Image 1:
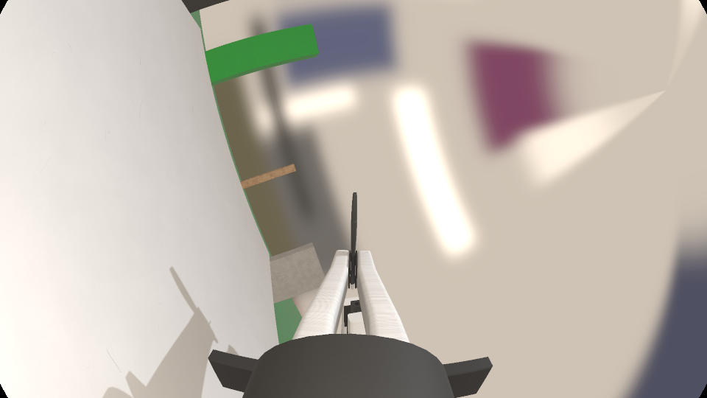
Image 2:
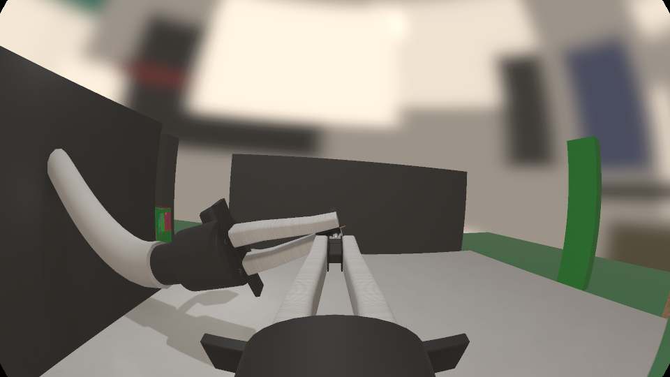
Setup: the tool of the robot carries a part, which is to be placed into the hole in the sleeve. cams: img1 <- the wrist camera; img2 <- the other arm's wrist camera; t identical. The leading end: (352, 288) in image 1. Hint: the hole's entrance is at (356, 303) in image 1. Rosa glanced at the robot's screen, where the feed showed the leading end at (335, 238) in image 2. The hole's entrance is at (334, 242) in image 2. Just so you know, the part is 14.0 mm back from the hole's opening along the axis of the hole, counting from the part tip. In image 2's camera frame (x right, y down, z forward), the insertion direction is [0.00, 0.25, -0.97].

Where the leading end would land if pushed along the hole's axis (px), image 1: (352, 303)

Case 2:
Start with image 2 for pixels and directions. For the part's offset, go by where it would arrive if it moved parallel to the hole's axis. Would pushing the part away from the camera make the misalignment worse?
Yes

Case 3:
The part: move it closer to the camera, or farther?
Closer

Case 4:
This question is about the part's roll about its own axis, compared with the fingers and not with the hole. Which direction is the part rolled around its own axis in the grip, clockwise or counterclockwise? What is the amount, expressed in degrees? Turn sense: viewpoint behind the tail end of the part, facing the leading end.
Can't tell exactly from this view: probably between 33 degrees clockwise and 11 degrees counterclockwise. I'd look again from closer, or from another side.

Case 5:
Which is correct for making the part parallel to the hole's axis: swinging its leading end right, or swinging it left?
Left

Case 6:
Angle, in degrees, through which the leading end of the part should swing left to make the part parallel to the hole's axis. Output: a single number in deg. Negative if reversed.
2
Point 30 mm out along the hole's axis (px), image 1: (356, 269)
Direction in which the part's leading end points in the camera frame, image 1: [-0.02, 0.97, 0.25]

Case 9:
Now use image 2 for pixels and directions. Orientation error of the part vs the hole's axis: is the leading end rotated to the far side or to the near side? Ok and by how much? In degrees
Far side, 1 degree
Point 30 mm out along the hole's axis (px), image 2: (334, 227)

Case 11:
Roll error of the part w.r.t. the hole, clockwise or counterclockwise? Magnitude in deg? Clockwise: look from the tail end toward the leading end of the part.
Can't tell exactly from this view: somewhere between 51 degrees clockwise and 6 degrees clockwise. I'd look again from closer, or from another side.
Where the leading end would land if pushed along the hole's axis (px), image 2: (335, 246)
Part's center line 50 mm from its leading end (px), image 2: (333, 215)
